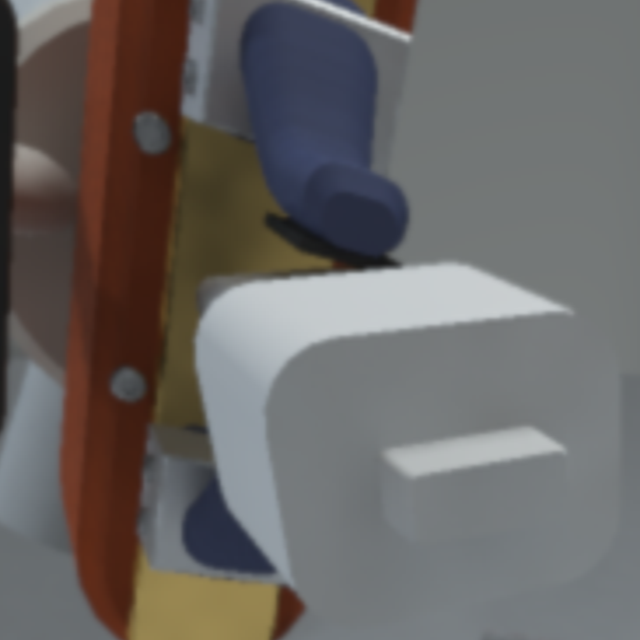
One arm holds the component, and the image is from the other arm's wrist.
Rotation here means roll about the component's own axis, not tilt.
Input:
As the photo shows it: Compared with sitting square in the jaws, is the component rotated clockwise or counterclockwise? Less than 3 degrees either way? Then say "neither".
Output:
counterclockwise
